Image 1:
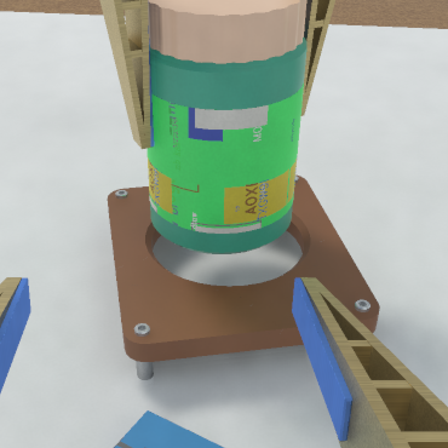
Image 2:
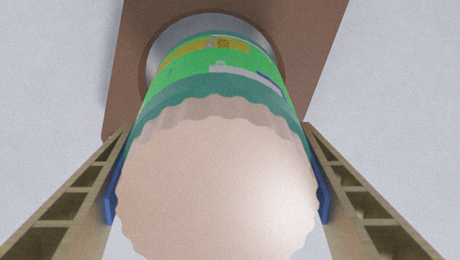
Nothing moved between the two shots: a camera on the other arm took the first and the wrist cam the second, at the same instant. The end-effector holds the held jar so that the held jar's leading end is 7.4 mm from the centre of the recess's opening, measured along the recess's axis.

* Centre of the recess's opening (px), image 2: (211, 83)
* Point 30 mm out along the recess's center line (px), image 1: (229, 156)
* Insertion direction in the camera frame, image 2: [-0.02, -0.43, 0.90]
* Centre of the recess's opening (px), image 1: (227, 235)
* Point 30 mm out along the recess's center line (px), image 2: (210, 114)
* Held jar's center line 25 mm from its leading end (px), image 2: (217, 120)
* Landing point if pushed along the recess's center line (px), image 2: (217, 85)
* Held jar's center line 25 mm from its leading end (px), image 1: (221, 149)
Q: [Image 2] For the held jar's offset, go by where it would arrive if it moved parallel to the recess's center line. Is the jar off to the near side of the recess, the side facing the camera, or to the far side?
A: far
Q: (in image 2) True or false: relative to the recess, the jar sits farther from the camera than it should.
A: True
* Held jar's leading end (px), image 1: (220, 217)
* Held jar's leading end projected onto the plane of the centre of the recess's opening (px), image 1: (220, 236)
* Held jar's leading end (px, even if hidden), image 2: (217, 92)
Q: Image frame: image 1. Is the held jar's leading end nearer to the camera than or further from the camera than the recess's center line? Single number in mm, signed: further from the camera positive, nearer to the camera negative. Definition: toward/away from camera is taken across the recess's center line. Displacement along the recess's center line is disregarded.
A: -0.2
